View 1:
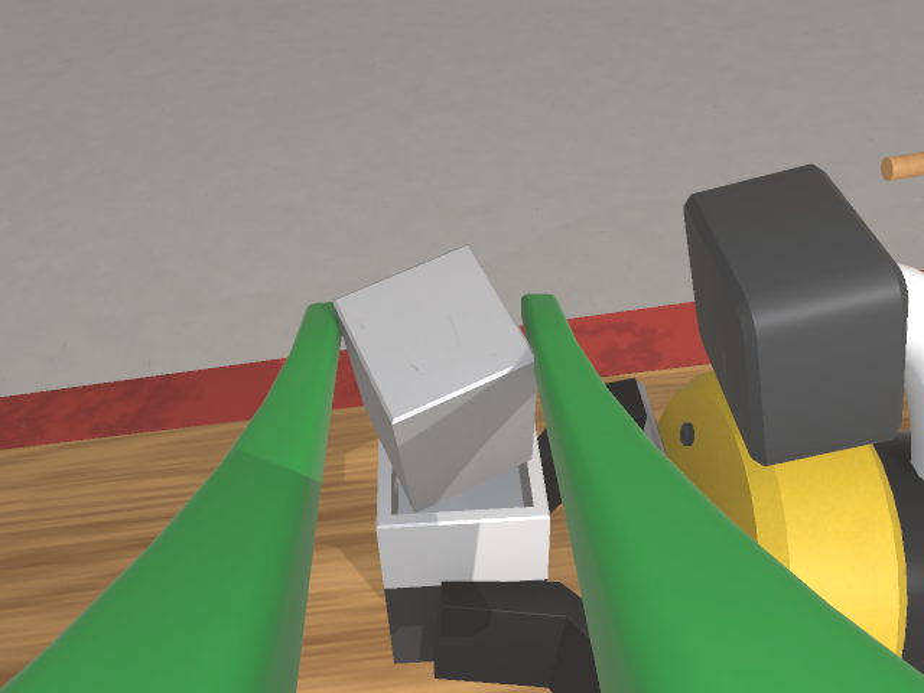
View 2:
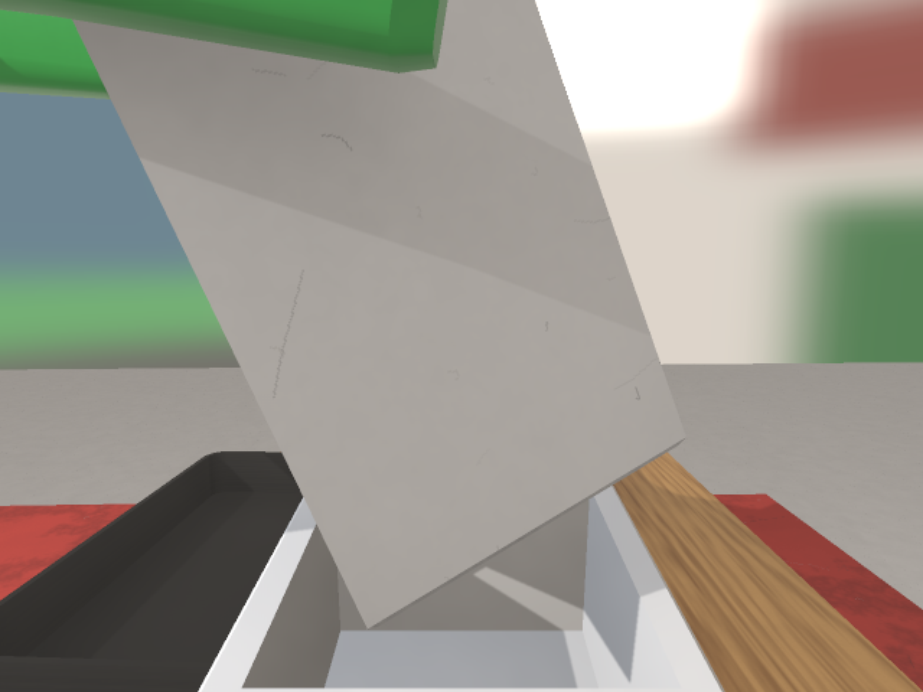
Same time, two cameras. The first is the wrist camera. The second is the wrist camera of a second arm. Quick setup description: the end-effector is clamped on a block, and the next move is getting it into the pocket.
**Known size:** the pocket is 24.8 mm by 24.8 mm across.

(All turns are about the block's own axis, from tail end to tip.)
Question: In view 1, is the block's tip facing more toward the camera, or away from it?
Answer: Away

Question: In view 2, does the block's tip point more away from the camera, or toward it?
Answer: Away

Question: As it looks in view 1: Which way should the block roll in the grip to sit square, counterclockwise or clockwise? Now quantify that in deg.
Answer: 22.6 degrees clockwise
